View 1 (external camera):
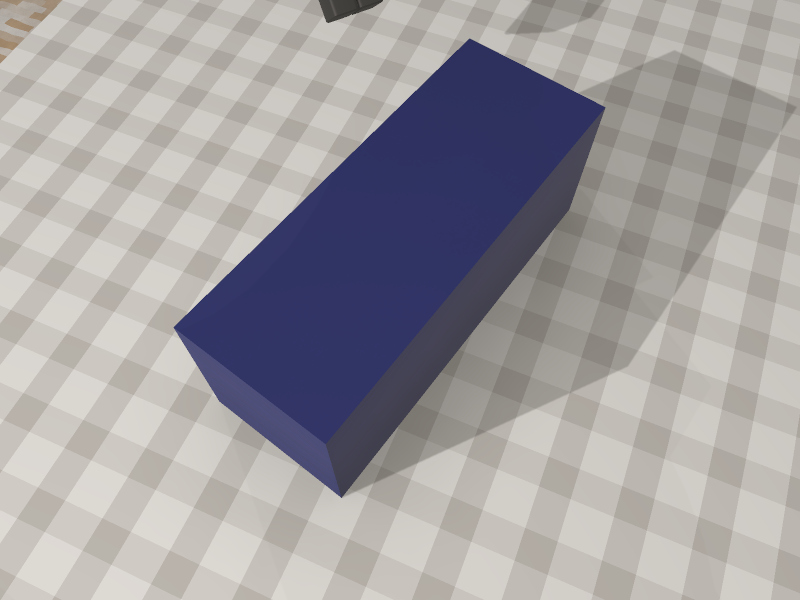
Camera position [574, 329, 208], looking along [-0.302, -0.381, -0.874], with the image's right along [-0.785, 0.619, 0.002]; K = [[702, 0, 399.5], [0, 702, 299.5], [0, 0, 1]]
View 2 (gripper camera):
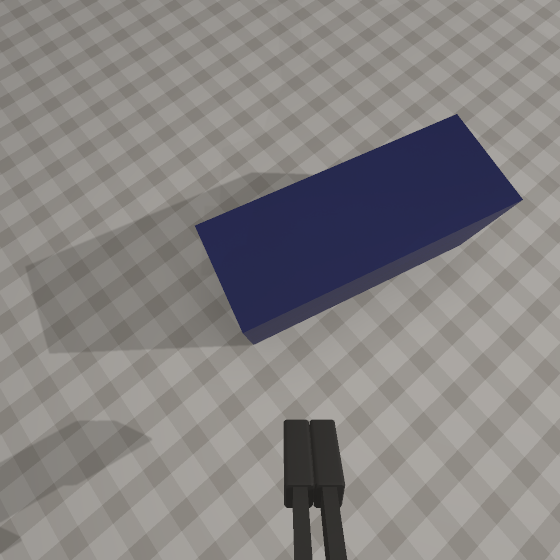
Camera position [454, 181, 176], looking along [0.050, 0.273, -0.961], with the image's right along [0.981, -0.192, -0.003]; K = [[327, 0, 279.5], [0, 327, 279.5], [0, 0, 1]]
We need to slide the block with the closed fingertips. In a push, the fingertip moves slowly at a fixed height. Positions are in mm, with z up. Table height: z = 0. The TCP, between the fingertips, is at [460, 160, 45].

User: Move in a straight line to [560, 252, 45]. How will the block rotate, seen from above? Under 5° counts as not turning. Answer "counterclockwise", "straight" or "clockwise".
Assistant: counterclockwise

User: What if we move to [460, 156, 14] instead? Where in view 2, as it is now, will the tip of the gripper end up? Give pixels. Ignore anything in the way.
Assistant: [304, 428]

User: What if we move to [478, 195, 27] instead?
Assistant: [327, 332]
